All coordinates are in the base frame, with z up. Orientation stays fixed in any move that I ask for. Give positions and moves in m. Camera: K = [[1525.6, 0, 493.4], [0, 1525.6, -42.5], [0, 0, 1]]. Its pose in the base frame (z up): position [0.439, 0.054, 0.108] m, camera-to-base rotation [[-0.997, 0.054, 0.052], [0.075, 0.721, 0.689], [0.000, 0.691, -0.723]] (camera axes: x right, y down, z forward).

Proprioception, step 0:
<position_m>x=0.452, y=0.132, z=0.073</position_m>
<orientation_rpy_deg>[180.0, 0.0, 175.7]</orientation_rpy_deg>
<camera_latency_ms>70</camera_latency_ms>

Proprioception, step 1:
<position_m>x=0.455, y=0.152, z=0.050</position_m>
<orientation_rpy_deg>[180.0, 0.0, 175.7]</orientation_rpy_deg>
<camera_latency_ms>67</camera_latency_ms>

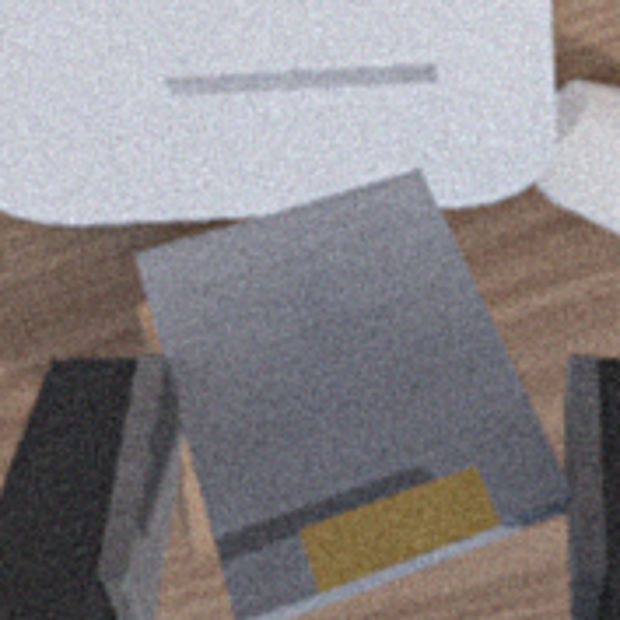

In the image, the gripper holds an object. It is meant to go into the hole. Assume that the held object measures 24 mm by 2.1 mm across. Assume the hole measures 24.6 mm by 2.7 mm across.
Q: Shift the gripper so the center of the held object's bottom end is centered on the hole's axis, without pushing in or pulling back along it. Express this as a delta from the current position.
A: x=0.000, y=0.001, z=0.000
